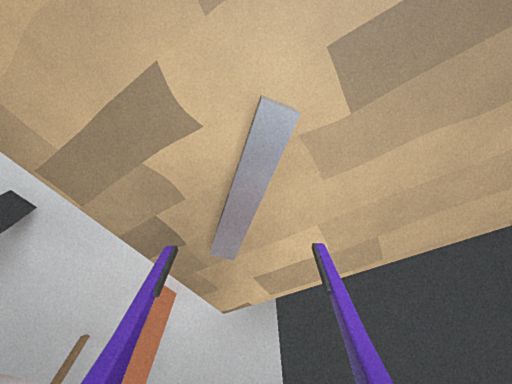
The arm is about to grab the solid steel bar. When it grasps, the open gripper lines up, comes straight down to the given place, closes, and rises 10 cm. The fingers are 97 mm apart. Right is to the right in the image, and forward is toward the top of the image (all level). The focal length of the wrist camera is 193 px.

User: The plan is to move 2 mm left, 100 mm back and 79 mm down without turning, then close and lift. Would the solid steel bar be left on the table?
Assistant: Yes.

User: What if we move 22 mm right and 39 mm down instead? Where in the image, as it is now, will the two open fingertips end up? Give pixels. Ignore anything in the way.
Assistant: [216, 212] and [325, 210]

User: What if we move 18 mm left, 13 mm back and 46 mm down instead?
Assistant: [177, 219] and [278, 217]
